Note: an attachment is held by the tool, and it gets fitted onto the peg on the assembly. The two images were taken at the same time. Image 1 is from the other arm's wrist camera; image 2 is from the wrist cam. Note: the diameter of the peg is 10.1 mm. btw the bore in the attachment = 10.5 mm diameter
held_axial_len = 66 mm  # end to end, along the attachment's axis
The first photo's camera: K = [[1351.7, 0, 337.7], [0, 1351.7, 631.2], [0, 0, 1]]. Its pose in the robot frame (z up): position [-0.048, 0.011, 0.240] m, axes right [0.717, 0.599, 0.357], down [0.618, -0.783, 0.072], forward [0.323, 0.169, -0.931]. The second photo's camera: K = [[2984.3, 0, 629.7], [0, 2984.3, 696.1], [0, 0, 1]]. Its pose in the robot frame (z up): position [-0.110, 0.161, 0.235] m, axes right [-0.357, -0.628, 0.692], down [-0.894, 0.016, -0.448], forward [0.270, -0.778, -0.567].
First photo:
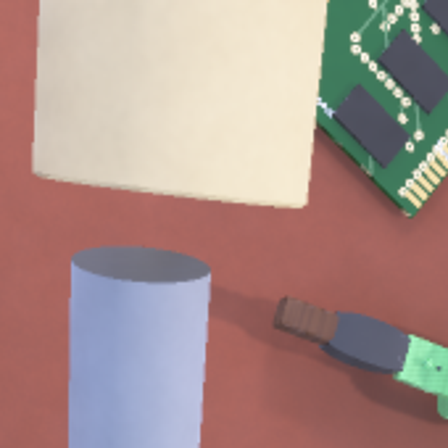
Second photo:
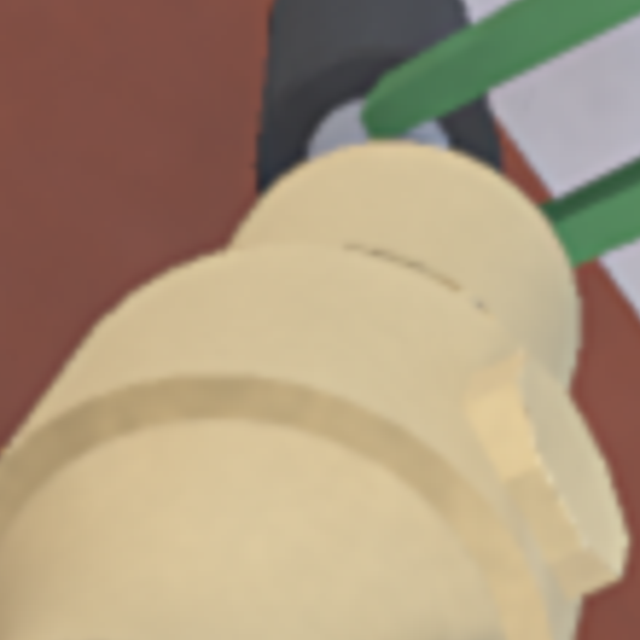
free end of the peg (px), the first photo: (141, 263)
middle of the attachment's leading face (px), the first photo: (171, 191)
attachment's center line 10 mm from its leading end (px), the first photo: (182, 38)
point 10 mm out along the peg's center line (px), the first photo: (147, 120)
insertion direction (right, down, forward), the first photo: [-0.11, 0.87, 0.48]
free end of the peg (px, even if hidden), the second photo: (392, 333)
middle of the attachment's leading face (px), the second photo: (401, 316)
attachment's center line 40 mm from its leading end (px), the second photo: (265, 622)
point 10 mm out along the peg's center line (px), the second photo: (395, 383)
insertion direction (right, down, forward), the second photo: [-0.09, -0.37, 0.92]
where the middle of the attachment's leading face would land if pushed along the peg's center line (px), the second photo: (399, 290)
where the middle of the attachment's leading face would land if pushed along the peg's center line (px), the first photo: (167, 271)
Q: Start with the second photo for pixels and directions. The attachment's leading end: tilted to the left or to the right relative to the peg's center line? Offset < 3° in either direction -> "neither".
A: right
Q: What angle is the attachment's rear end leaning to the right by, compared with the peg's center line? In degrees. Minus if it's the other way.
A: -9
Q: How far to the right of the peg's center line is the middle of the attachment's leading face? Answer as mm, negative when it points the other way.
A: 0
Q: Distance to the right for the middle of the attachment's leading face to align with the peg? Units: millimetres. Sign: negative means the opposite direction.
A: 0
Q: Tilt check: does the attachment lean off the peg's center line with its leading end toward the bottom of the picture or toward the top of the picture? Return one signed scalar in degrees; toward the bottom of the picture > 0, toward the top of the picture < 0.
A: -4
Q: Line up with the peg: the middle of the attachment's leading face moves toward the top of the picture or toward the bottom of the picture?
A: down
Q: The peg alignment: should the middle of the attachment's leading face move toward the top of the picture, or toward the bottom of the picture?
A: down
